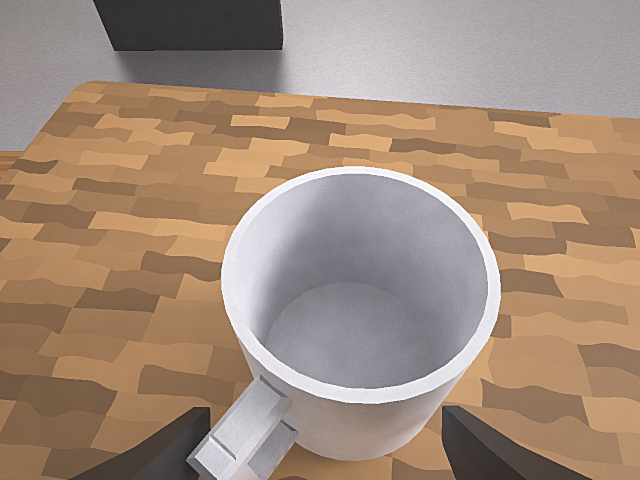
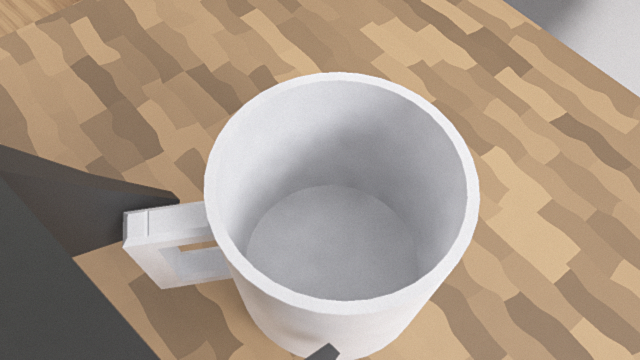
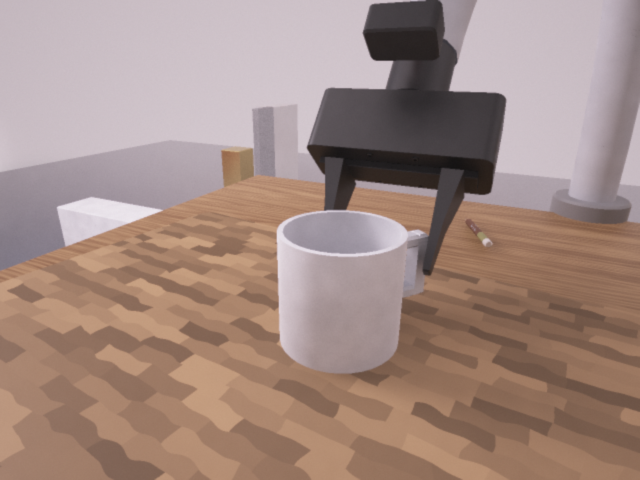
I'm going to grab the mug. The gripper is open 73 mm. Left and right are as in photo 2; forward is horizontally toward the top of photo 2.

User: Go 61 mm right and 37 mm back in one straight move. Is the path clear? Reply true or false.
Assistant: false
